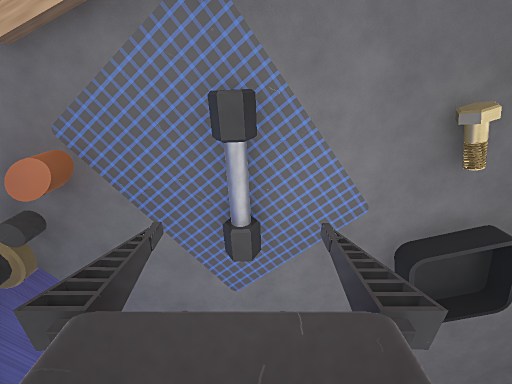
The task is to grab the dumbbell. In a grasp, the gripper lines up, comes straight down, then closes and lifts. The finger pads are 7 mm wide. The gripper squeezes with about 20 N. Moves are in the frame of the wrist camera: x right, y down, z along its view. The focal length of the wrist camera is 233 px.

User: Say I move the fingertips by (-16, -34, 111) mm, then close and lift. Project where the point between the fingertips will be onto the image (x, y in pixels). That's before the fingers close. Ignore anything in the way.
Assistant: (234, 184)

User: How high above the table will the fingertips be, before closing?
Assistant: 13 mm

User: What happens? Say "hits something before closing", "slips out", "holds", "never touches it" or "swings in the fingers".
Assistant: holds

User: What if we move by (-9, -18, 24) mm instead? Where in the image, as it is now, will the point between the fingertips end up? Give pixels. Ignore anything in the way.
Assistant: (232, 200)

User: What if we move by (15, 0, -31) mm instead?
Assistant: (266, 237)

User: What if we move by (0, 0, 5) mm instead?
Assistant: (242, 227)

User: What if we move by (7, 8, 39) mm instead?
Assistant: (253, 231)

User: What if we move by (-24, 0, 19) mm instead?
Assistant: (213, 224)

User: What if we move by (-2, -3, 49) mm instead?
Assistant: (242, 216)

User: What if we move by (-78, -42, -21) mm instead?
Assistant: (109, 163)

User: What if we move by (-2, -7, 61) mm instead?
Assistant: (244, 210)
